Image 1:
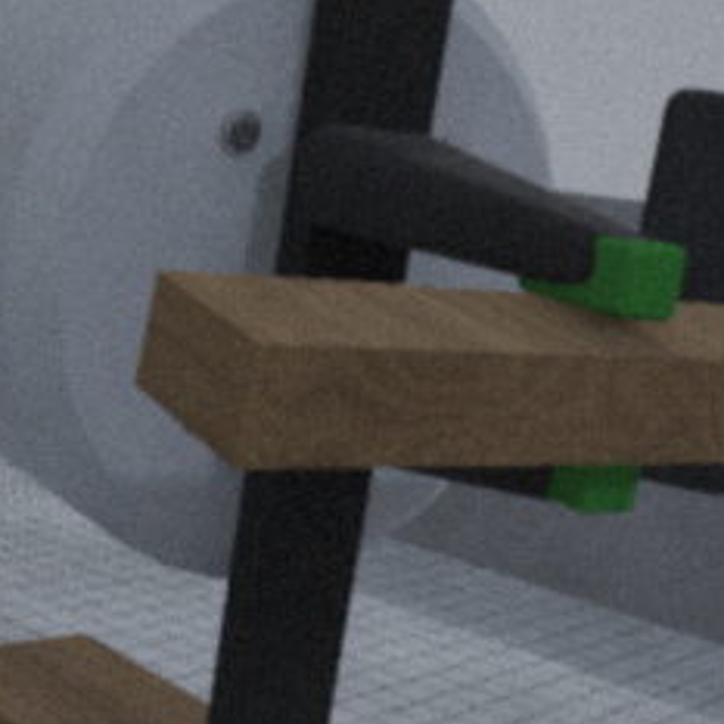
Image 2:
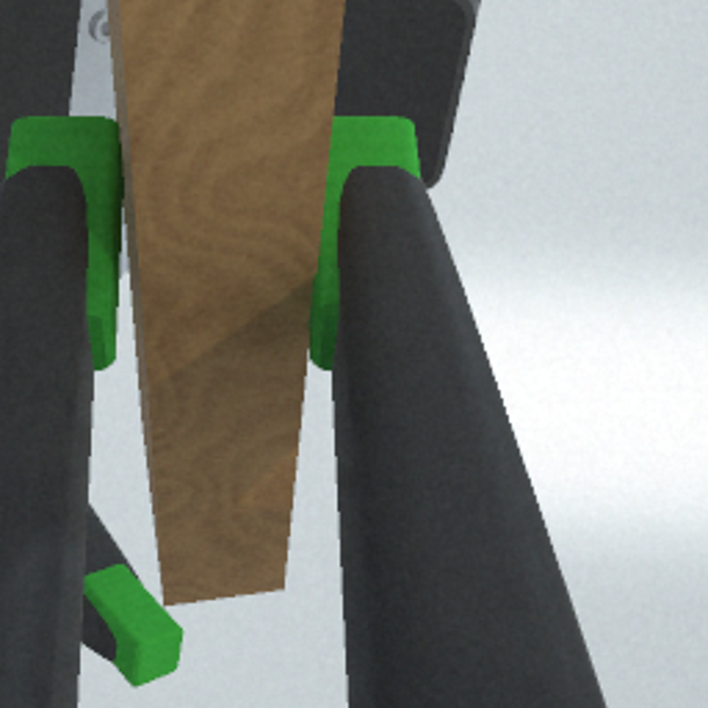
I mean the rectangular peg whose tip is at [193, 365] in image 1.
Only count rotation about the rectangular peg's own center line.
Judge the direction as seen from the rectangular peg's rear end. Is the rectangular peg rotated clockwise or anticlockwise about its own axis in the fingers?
Anticlockwise
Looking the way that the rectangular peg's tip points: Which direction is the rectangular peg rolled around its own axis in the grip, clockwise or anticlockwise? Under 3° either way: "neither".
Anticlockwise
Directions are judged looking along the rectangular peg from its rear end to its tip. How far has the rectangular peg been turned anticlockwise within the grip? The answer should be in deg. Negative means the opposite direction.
8
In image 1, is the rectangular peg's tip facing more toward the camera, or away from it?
Toward
